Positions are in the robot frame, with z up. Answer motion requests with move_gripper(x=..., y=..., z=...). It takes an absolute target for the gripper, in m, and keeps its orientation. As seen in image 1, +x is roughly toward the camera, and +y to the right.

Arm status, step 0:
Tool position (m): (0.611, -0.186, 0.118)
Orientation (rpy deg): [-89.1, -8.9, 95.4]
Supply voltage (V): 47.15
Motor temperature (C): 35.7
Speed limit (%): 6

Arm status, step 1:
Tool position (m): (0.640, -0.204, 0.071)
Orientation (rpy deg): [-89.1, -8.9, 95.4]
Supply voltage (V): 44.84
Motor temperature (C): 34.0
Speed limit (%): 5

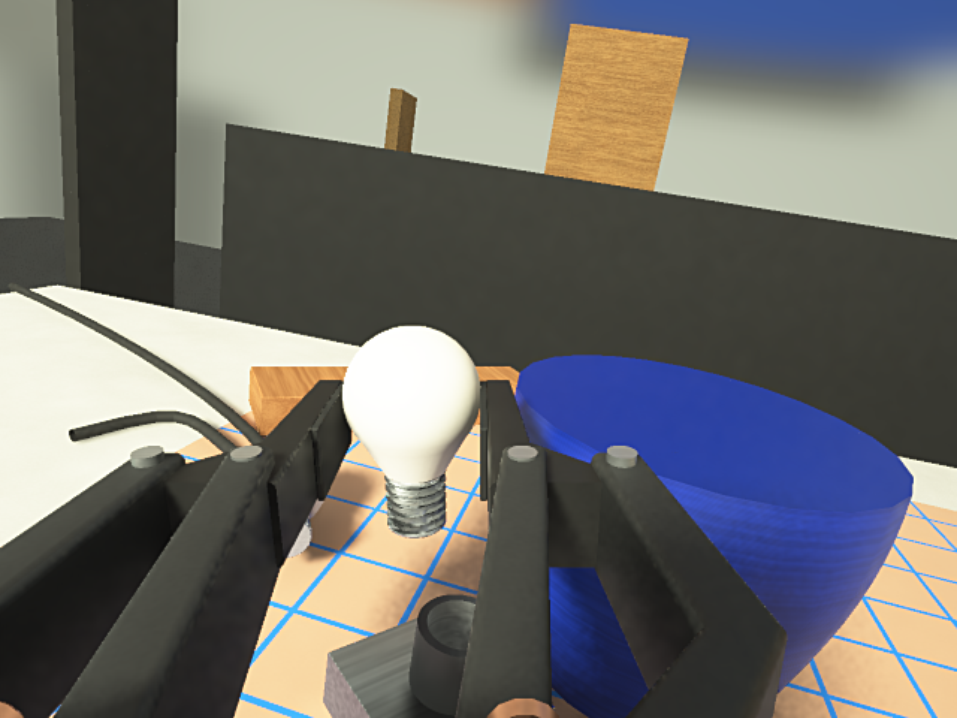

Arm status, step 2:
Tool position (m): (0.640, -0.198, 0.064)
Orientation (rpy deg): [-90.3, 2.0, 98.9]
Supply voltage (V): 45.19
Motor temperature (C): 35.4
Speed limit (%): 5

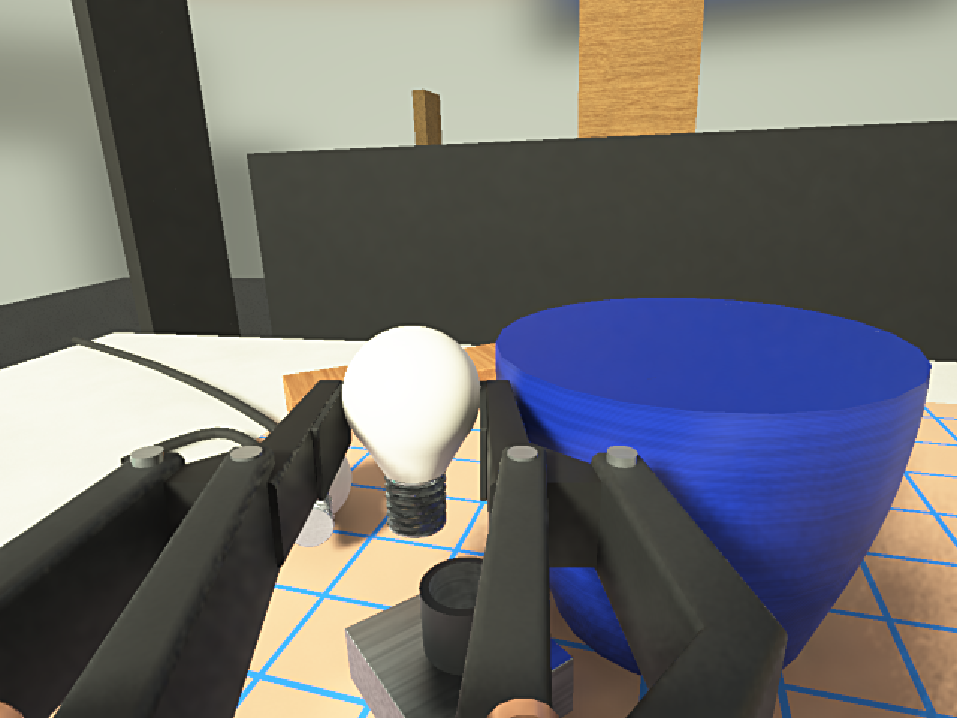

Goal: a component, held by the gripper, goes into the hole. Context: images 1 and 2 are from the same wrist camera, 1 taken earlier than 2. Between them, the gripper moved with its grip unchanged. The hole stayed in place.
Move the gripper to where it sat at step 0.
move_gripper(x=0.611, y=-0.186, z=0.118)
